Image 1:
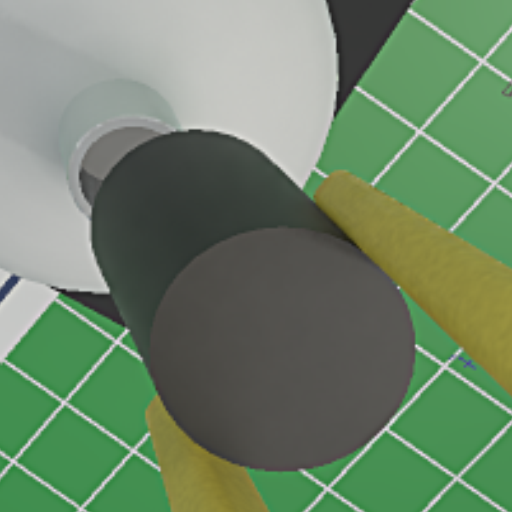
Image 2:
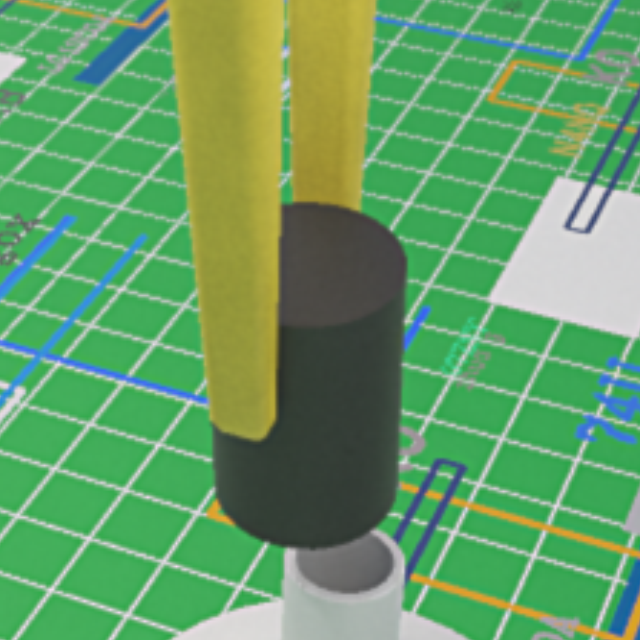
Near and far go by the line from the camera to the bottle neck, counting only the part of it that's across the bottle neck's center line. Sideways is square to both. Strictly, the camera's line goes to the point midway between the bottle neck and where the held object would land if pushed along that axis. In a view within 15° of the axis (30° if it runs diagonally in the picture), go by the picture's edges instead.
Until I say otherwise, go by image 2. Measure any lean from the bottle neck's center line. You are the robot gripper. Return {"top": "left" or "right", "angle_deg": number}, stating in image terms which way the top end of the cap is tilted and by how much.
{"top": "left", "angle_deg": 2}

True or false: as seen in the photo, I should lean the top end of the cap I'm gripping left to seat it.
False

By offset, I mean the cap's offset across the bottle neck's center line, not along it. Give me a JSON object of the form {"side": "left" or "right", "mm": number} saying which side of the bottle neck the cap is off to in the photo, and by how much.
{"side": "left", "mm": 4.9}

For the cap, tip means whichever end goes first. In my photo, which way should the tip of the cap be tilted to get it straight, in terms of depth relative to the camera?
Toward the camera
